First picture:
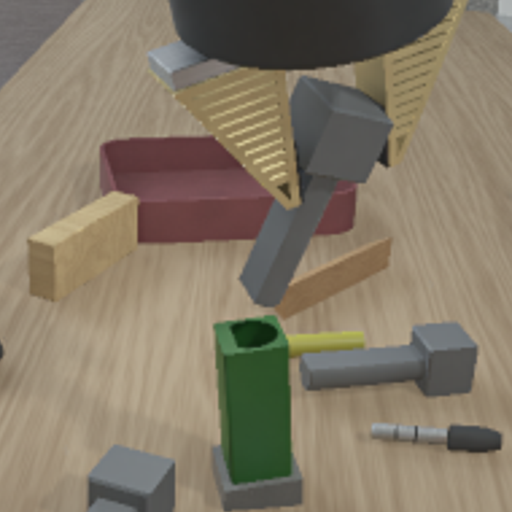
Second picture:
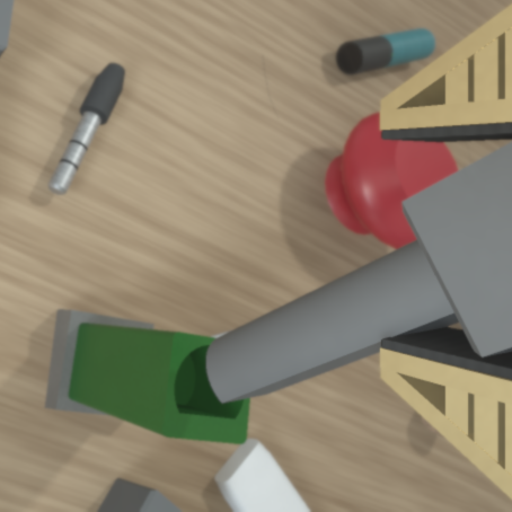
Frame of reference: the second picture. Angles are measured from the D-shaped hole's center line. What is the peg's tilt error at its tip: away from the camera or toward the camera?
The tip is off by 6.8° toward the camera.
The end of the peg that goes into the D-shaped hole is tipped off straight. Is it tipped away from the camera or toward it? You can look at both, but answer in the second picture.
toward
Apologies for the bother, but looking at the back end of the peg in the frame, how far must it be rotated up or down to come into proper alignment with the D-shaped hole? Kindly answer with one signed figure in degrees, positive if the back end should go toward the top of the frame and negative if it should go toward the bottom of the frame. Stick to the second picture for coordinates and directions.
-23.8°
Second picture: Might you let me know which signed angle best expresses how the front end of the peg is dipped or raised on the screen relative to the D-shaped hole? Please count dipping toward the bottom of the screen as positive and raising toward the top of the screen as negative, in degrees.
+23.8°
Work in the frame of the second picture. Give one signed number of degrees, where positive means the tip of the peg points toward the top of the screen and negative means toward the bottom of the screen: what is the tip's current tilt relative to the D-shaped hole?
-23.8
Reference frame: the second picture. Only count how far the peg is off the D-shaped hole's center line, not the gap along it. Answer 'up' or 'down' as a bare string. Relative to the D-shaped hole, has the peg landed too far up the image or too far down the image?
up
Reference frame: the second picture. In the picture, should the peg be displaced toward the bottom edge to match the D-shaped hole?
Yes
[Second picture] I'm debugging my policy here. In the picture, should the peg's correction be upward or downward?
Downward
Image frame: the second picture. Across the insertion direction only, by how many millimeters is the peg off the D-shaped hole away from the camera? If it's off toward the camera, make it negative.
-3.5 mm
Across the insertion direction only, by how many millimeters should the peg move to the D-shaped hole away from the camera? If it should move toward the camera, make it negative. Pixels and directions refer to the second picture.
+3.5 mm
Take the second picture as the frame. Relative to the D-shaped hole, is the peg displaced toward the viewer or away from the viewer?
Toward the viewer
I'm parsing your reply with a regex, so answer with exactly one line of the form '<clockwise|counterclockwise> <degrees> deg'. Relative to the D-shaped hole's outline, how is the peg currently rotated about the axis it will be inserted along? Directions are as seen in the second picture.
counterclockwise 13.3 deg
